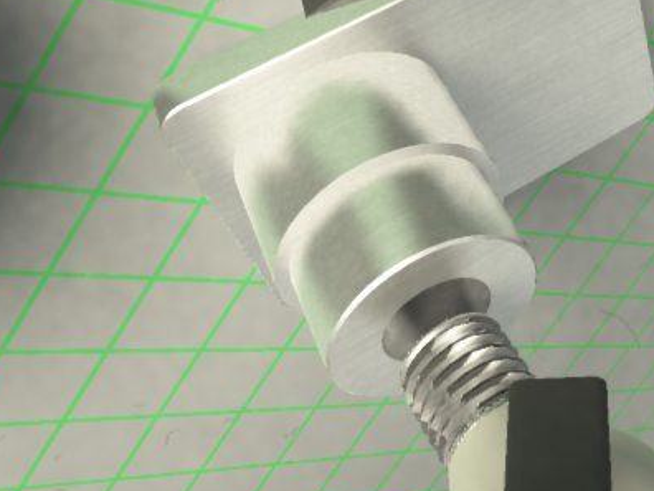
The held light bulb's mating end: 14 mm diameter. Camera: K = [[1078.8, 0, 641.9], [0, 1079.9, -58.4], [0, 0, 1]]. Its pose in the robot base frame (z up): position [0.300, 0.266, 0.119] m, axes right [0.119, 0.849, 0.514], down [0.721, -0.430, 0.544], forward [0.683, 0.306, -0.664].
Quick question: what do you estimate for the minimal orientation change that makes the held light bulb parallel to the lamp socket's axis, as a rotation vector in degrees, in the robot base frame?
[5, 3, 0]

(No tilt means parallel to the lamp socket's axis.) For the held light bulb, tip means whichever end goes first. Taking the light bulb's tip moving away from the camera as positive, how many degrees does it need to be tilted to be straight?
-3°

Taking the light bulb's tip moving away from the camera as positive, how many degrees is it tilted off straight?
3°

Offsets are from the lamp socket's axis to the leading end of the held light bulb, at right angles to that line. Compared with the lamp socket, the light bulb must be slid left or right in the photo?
Right

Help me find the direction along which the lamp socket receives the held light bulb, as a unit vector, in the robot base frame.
[0.00, 0.00, -1.00]

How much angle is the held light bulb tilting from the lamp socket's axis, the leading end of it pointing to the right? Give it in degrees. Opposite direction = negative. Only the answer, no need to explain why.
-5

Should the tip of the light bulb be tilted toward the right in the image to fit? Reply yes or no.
yes

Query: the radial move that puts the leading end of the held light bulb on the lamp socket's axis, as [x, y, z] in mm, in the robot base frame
[0.3, 0.7, 0.0]

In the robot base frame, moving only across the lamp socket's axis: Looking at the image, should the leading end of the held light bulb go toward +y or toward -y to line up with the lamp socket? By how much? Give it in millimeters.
+y, 0.7 mm

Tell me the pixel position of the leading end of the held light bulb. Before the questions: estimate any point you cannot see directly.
[448, 353]

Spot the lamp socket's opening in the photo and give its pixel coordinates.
[437, 320]

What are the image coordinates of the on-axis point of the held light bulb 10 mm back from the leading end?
[487, 415]

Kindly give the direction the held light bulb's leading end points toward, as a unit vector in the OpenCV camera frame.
[-0.58, -0.46, 0.67]

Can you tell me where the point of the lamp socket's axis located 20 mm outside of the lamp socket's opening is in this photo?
[505, 455]

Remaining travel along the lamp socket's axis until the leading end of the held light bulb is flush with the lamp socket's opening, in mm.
5.1 mm

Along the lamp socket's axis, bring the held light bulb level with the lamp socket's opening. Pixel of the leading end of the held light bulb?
[432, 321]
